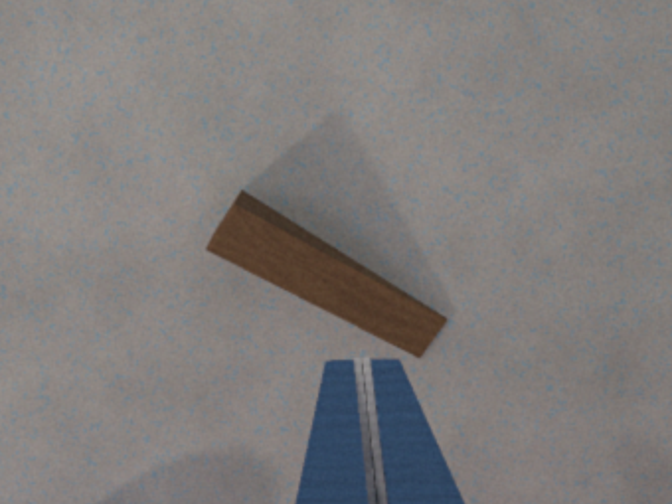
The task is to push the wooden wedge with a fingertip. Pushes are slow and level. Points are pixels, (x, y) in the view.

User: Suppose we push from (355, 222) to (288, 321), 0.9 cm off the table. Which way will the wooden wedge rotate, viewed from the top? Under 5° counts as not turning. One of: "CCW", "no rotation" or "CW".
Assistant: CW
